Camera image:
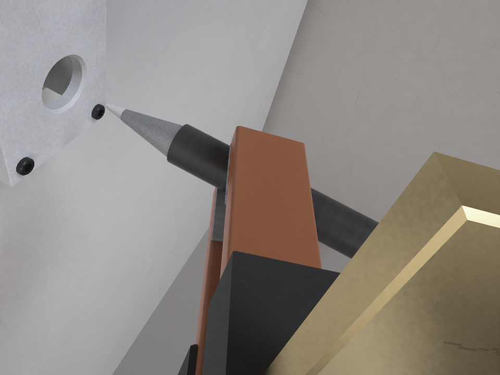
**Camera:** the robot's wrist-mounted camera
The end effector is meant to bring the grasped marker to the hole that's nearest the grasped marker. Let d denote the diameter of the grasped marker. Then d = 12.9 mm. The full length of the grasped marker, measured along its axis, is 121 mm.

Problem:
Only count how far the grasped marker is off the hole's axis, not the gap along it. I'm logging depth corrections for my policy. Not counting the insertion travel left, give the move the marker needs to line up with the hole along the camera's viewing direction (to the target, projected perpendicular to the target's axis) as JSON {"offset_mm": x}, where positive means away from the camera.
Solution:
{"offset_mm": -0.8}

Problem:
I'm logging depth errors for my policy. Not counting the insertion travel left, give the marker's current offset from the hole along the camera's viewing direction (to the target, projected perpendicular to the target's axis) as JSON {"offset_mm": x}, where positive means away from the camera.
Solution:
{"offset_mm": 0.8}
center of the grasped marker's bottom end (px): (106, 105)
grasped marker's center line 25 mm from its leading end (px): (176, 142)
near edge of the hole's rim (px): (49, 76)
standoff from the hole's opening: 14.3 mm
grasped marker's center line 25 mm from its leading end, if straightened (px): (176, 142)
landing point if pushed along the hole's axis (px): (67, 84)
